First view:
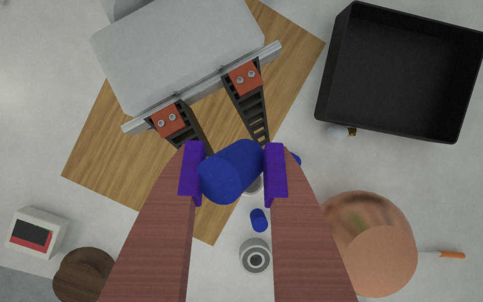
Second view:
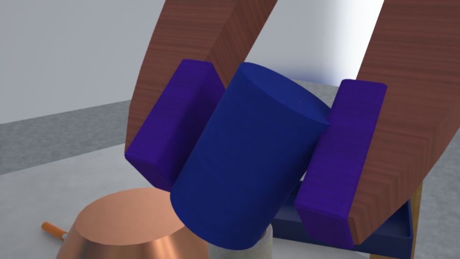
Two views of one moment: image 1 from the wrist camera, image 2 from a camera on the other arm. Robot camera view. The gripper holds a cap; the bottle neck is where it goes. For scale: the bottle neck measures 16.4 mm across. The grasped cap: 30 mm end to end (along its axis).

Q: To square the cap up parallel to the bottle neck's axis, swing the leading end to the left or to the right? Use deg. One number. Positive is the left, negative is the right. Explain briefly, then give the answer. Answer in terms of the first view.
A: Leading end at (247, 158)
20 mm back along its center line: (229, 172)
If it were straight, that would be at (249, 162)
The difference has a component of 20.0 px to the left
At about 2.31 px/mm, that's 20.0 / 2.31 = 8.7 mm
Its back end leans asin(8.7 / 20) = 26° that way, so its leading end points to the right
Answer: 26
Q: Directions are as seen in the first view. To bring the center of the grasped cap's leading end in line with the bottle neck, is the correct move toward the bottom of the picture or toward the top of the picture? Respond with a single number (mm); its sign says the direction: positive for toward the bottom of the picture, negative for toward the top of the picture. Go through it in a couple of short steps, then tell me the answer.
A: Leading end at (247, 158), bottle neck at (250, 181)
Gap along the axis ≈ 14.2 mm
Pushed straight on, it lands at (246, 156)
Its miss has a component of 25.0 px toward the top of the picture
Scale that way ≈ 1.74 px/mm
Offset = 25.0 / 1.74 = 14.4 mm
Answer: 14.4
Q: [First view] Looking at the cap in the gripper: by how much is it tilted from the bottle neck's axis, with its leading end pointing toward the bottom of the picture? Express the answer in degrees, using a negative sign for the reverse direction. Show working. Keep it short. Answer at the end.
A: Leading end at (247, 158)
20 mm back along its center line: (229, 172)
If it were straight, that would be at (249, 162)
The difference has a component of 10.9 px toward the bottom of the picture
At about 2.3 px/mm, that's 10.9 / 2.3 = 4.7 mm
Its back end leans asin(4.7 / 20) = 14° that way, so its leading end points toward the top of the picture
Answer: -14
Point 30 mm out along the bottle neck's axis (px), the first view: (253, 193)
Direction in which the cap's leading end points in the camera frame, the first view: [0.42, -0.29, 0.86]
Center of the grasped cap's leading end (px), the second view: (215, 212)
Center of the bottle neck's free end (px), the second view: (239, 228)
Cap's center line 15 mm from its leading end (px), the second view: (250, 156)
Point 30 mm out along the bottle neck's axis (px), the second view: (237, 117)
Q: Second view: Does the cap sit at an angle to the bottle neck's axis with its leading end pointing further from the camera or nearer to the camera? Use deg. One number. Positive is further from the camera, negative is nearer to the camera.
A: 1
